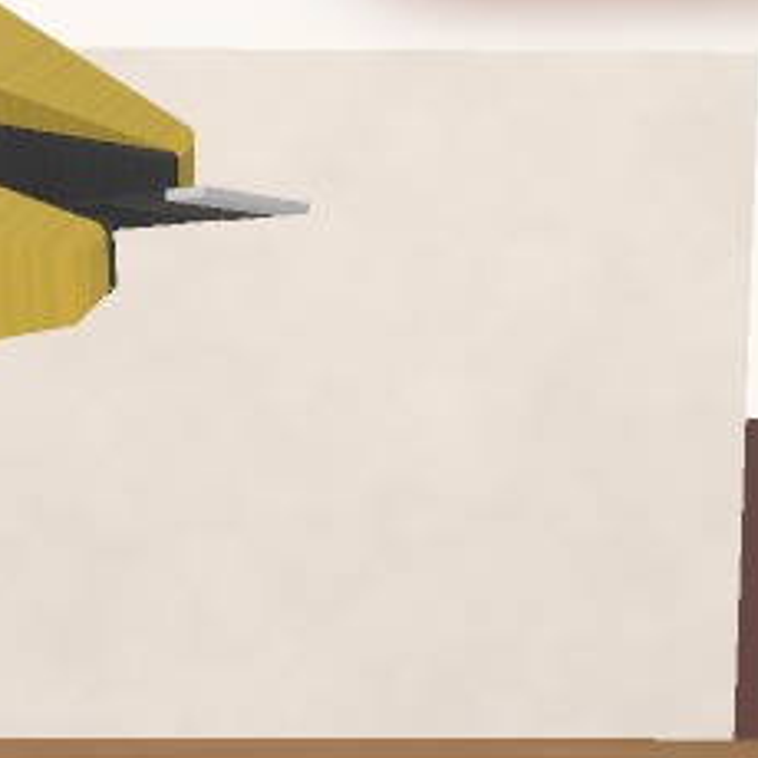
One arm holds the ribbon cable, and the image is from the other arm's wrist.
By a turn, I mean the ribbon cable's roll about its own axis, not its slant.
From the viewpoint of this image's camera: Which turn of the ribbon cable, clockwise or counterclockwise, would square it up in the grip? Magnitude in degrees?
Counterclockwise, 29 degrees

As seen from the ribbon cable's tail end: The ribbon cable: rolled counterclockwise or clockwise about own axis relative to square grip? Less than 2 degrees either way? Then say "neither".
Counterclockwise
